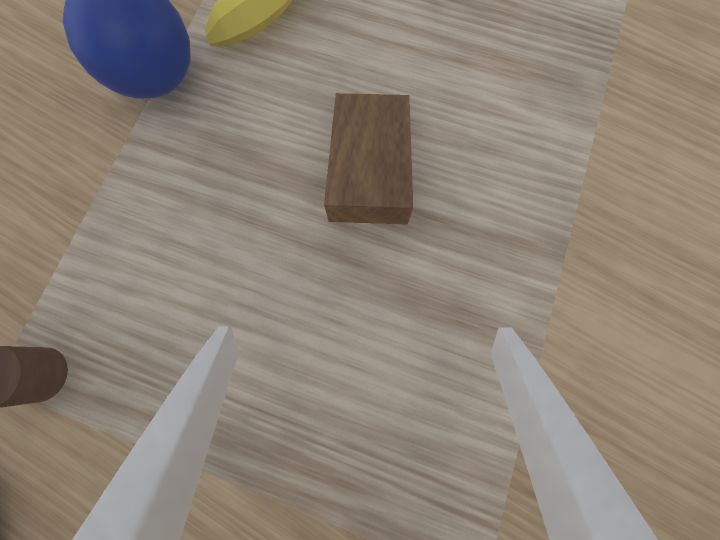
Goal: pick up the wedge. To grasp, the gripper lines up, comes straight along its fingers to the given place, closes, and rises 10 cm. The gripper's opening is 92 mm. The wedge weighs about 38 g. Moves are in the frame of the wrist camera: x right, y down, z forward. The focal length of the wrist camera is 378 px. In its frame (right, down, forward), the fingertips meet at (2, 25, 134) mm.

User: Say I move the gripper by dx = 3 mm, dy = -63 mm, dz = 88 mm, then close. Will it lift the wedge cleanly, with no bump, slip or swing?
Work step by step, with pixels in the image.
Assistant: Open fingertips: (290, 205) and (446, 205)
Their height above the table: 10 mm
Way in: clear.
The fingers overlap it by 16 mm from their tips.
Width at the pads: 48 mm
Once gripped, the pads press on it head-on.
Weight: about 38 g
Center of mass: (369, 167)
The pads can hold that.
Answer: Yes.

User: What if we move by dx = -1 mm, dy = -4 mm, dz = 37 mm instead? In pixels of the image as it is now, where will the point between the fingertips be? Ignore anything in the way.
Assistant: (360, 316)

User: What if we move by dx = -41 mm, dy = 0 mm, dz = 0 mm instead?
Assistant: (249, 339)
